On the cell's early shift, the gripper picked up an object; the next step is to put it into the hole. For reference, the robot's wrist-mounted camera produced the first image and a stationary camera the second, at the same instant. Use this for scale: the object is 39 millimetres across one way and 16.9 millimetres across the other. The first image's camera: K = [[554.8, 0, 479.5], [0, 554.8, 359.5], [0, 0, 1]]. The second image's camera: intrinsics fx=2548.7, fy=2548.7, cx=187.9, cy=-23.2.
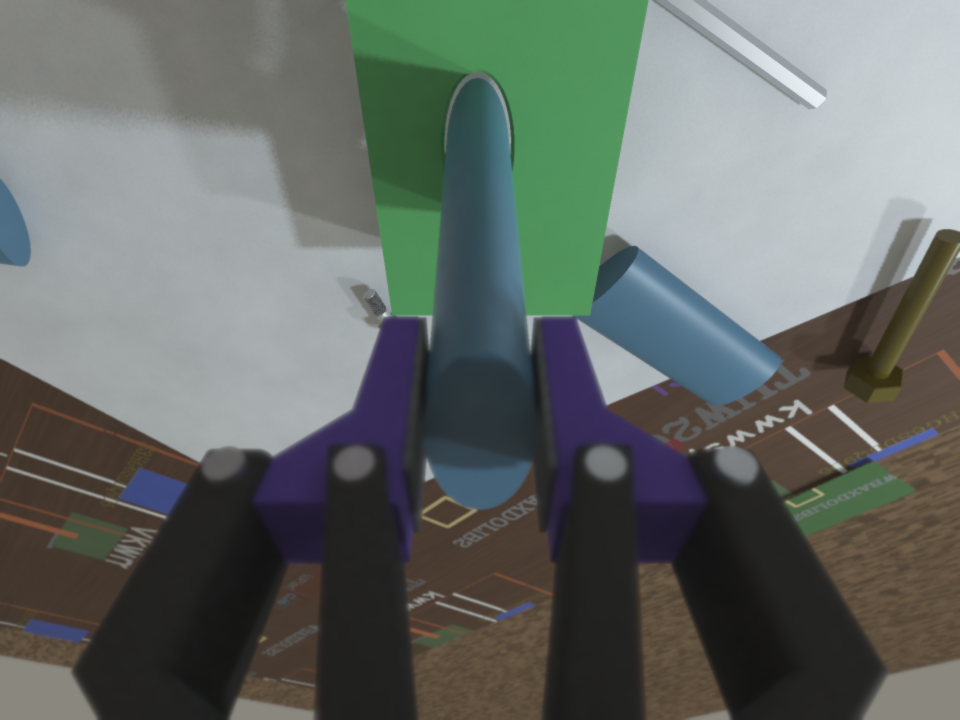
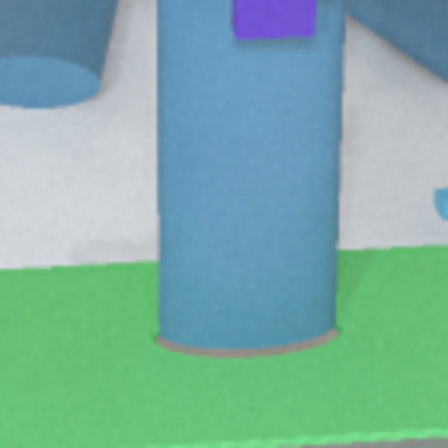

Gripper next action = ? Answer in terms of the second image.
It's lined up and straight, so guide it straight in.

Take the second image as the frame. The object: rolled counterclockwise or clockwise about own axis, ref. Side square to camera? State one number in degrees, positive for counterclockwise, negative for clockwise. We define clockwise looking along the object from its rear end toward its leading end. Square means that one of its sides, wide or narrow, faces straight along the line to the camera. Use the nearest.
7.5
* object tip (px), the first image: (477,154)
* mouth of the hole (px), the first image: (477,152)
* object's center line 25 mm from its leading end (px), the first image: (478,201)
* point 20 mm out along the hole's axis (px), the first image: (477,188)
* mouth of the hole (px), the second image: (247,330)
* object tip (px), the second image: (247,326)
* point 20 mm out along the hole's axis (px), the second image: (248,253)
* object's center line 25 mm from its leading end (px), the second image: (248,229)
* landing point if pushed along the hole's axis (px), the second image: (247,330)
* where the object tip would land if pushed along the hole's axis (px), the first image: (477,152)
